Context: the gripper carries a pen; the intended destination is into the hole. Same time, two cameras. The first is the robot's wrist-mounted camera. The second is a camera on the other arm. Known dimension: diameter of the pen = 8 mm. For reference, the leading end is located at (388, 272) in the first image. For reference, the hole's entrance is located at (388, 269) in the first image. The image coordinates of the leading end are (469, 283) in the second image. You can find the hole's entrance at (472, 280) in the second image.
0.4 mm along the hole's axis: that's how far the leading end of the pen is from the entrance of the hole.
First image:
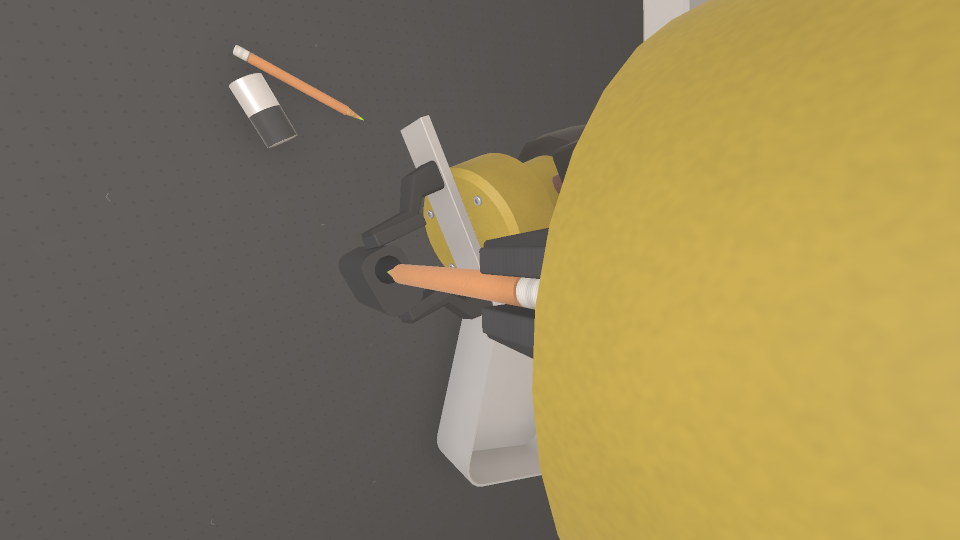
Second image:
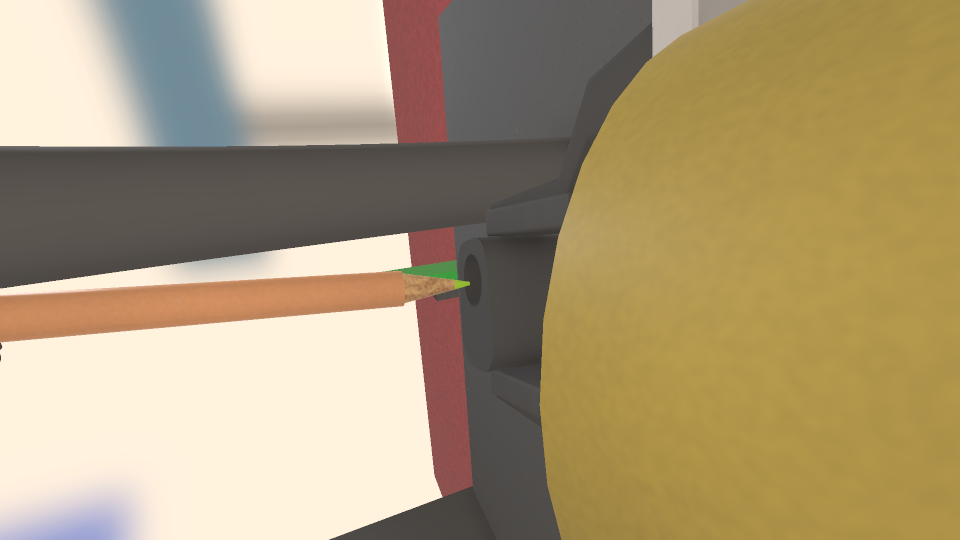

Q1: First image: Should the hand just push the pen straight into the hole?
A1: Yes. It's lined up and straight, so slide it straight in.
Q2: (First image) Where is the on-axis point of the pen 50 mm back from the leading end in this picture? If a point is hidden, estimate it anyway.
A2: (438, 278)
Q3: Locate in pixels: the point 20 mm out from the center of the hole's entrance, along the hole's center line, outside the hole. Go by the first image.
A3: (405, 271)
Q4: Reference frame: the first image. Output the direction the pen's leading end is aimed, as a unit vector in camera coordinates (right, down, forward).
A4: [-0.53, -0.04, 0.85]
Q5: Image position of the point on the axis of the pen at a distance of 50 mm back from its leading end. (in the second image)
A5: (228, 301)
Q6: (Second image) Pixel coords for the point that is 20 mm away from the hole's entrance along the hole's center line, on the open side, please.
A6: (386, 286)
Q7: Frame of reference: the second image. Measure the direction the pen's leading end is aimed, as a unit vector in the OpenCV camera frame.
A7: [0.93, -0.06, 0.35]
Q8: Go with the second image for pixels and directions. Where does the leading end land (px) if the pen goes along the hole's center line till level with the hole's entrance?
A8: (471, 283)
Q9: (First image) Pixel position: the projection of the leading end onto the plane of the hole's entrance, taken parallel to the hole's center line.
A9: (388, 272)
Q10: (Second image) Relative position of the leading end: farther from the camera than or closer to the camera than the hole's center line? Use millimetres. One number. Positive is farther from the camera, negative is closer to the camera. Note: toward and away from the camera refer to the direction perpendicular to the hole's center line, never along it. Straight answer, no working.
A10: 0.8
